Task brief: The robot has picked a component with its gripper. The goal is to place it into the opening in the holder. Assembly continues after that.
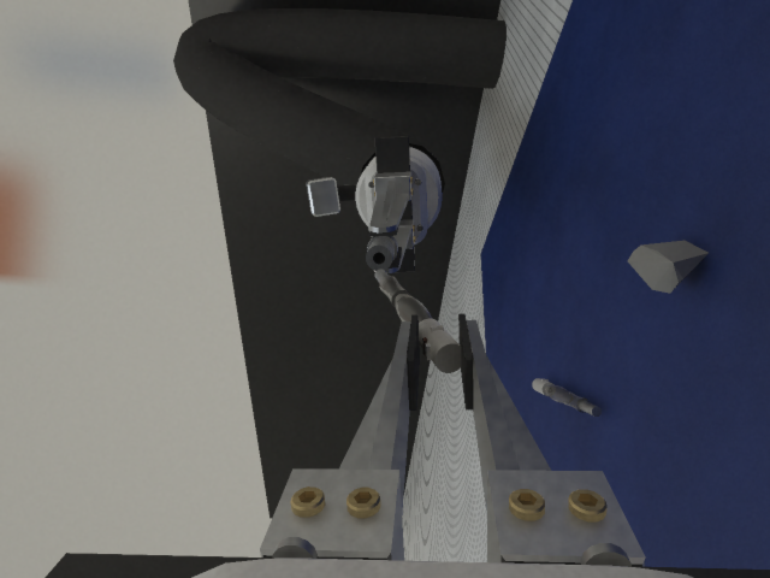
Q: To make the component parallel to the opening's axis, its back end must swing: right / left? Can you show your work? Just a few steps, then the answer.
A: Tip at (380, 274)
50 mm back along its center line: (410, 310)
If it were straight, that would be at (366, 314)
The difference has a component of 39.8 px right
At about 2.76 px/mm, that's 39.8 / 2.76 = 14.4 mm
Its back end leans asin(14.4 / 50) = 17° that way, so its tip points left
Answer: Left
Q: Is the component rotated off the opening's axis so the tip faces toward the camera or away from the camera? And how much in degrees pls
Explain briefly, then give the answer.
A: Tip at (380, 274)
50 mm back along its center line: (410, 310)
If it were straight, that would be at (366, 314)
The difference has a component of 15.9 px toward the camera
At about 2.58 px/mm, that's 15.9 / 2.58 = 6.2 mm
Its back end leans asin(6.2 / 50) = 7° that way, so its tip points away from the camera
Answer: Away, 7 deg
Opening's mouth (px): (379, 258)
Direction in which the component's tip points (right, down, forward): [-0.23, -0.29, 0.93]
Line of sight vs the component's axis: 20 deg
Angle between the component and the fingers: 18 deg
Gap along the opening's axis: 29.8 mm
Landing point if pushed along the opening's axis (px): (386, 257)
